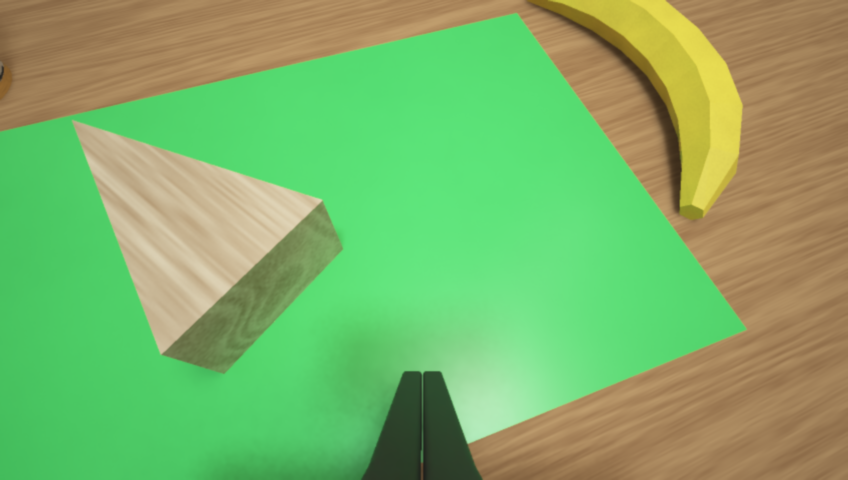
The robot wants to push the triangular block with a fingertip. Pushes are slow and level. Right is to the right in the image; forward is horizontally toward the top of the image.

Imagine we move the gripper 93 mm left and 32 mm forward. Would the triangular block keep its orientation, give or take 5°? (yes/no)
no

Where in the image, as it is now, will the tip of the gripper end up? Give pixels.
(163, 298)

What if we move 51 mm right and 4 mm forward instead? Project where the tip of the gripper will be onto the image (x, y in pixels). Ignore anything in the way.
(577, 379)

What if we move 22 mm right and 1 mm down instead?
(488, 393)

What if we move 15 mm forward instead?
(422, 345)

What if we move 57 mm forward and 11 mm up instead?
(422, 222)
